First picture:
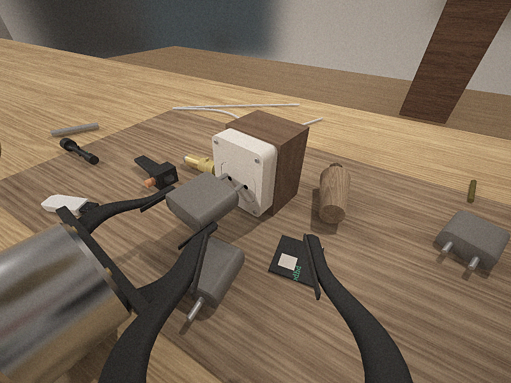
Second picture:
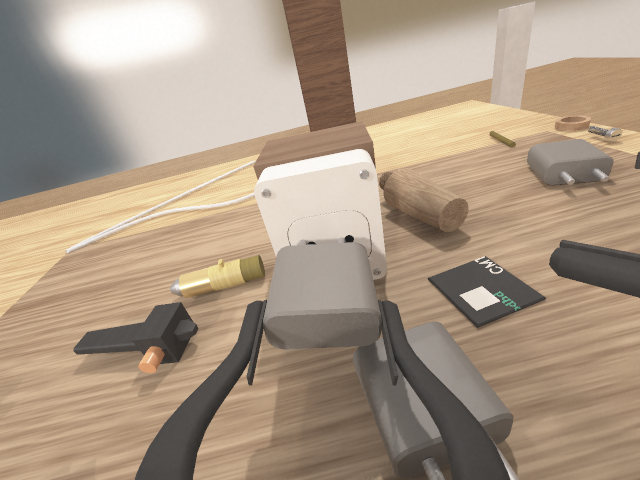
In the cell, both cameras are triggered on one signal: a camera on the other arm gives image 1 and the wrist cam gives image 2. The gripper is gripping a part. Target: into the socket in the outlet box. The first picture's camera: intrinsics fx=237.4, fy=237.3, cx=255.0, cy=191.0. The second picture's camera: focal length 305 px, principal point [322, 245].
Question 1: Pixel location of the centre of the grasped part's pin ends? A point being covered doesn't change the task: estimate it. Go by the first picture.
[234, 179]

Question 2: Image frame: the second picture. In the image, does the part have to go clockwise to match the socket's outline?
No.

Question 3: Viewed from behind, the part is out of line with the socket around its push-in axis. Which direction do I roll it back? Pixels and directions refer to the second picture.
Counterclockwise

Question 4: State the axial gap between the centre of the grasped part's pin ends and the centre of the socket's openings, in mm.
0.2

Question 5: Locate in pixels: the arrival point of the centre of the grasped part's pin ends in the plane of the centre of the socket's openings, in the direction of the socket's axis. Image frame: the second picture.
[322, 241]

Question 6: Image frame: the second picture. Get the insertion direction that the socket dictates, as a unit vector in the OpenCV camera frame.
[0.00, -0.55, 0.83]

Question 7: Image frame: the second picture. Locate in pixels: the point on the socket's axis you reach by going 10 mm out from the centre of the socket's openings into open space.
[330, 253]

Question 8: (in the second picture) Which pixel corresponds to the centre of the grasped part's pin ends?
[322, 241]

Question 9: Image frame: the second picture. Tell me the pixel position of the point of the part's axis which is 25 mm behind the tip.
[322, 273]

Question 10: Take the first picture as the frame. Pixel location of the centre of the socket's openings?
[237, 182]

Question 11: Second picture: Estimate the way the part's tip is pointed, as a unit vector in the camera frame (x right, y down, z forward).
[0.00, -0.55, 0.83]

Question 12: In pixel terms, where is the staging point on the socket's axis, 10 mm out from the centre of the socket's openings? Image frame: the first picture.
[229, 188]

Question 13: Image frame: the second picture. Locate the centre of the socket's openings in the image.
[330, 242]

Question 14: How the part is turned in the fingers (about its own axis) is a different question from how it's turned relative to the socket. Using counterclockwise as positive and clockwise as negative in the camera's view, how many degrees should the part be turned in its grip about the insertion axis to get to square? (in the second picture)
-3°

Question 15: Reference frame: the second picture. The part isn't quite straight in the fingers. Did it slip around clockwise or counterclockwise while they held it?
It slipped around counterclockwise, 3 degrees.

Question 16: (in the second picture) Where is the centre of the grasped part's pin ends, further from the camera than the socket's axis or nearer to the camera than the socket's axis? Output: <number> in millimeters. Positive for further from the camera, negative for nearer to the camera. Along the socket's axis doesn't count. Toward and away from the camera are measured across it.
-0.6

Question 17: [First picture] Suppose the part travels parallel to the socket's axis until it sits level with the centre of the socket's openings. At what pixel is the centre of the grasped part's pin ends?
[234, 179]
